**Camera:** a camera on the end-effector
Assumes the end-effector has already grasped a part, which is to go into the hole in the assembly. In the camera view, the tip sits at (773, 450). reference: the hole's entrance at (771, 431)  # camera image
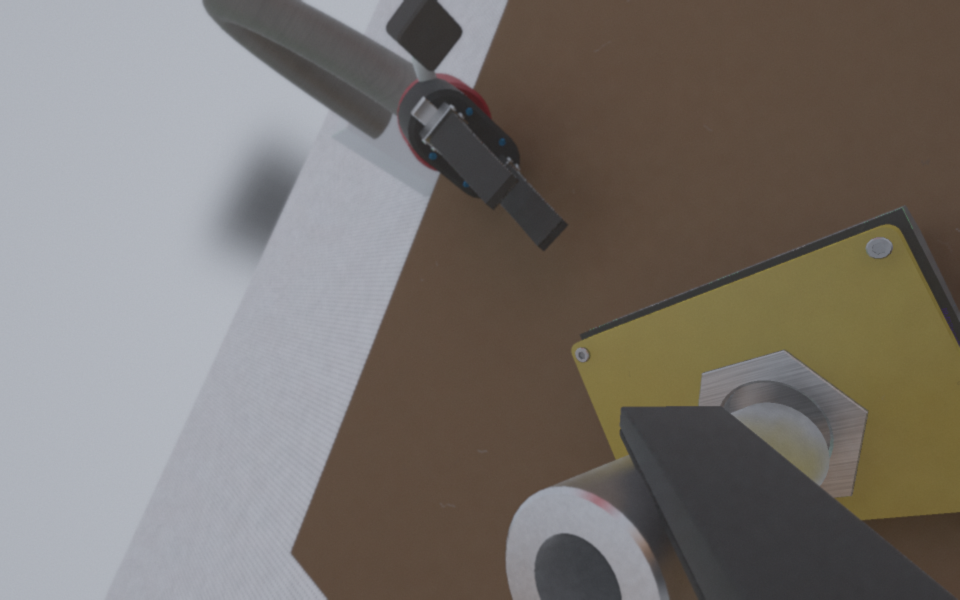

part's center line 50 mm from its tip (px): (719, 488)
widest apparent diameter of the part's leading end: 111 px
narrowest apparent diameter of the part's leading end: 91 px
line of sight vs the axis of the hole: 24°
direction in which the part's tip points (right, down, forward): [0.67, 0.02, 0.74]
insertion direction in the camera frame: [0.63, -0.16, 0.76]
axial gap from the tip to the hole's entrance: 0.0142 m
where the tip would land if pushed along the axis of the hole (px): (782, 434)
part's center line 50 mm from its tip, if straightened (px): (729, 526)
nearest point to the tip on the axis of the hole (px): (761, 446)
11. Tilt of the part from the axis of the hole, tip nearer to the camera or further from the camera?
further
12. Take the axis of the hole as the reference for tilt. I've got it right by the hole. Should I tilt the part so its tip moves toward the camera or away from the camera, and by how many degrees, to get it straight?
Tip toward the camera, 8°
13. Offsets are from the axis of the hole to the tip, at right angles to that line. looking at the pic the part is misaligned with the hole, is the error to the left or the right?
to the right
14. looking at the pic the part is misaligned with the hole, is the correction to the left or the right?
to the left
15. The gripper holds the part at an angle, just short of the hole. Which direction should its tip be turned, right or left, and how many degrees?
Left, 7 degrees
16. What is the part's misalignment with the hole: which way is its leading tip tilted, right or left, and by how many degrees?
Right, 7 degrees
